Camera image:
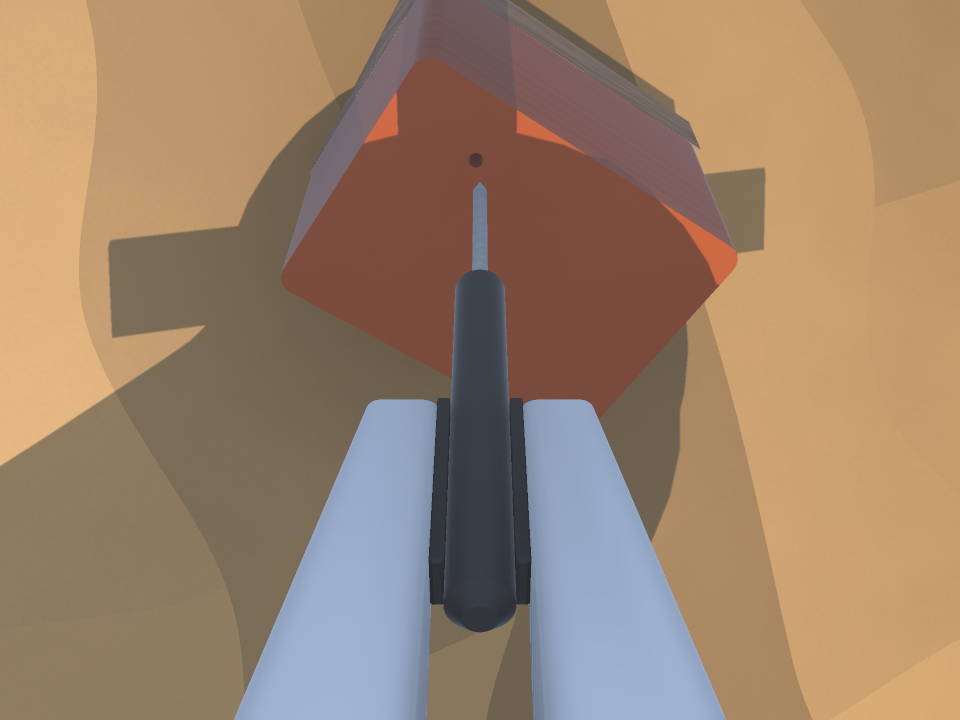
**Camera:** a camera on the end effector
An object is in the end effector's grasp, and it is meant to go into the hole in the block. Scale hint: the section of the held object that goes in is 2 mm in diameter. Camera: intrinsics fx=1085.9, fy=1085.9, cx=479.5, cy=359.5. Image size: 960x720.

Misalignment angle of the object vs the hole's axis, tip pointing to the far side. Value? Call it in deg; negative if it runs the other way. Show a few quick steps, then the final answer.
If it were straight, the object would be seen about 25° from end-on
It's seen about 25° from end-on
Its tail end leans 25 - 25 = 0°
So: 0
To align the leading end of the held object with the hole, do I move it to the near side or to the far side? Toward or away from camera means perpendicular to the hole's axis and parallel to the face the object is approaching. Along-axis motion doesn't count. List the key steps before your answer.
Tip at [479, 183], hole at [475, 160]
Gap along the axis ≈ 3.7 mm
Pushed straight in, it lands at [479, 172]
Its miss has a component of 12.4 px to the far side
Scale that way ≈ 6.22 px/mm
Offset = 12.4 / 6.22 = 2.0 mm
So: near side
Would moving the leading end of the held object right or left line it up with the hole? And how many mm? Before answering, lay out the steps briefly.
Tip at [479, 183], hole at [475, 160]
Gap along the axis ≈ 3.7 mm
Pushed straight in, it lands at [479, 172]
Its miss has a component of 4.3 px right
Scale that way ≈ 6.7 px/mm
Offset = 4.3 / 6.7 = 0.6 mm
So: left, 0.6 mm
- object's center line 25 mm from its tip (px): [479, 266]
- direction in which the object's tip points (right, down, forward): [0.00, -0.56, 0.83]
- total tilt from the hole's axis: 0°
